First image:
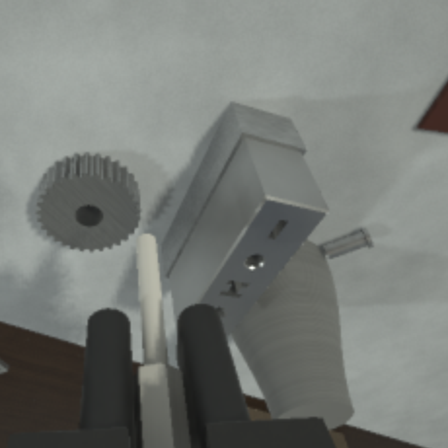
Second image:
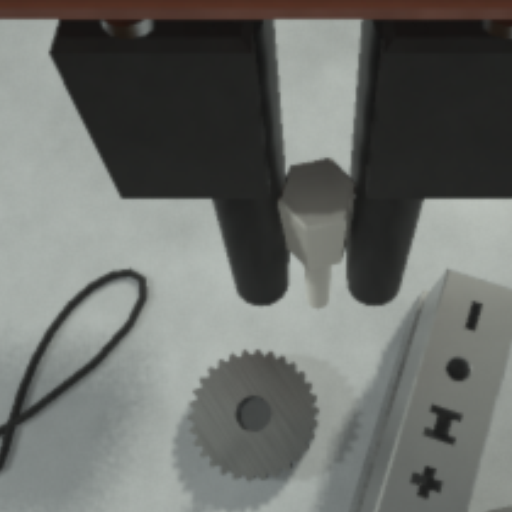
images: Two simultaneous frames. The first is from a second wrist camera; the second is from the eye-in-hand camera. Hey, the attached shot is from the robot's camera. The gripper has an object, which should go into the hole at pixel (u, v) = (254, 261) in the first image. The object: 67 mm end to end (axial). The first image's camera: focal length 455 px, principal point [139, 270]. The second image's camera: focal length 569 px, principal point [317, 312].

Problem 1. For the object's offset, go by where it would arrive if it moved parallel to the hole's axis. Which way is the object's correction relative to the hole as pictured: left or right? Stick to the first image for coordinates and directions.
Right
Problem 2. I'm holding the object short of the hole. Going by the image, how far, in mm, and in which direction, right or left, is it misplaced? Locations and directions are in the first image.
33.1 mm, left
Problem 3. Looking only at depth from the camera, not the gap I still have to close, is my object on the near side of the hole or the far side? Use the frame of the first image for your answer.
It's on the near side.
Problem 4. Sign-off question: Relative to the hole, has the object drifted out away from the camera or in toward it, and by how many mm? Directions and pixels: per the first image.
In toward the camera, 26.3 mm
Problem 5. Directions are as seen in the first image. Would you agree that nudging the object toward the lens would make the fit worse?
Yes
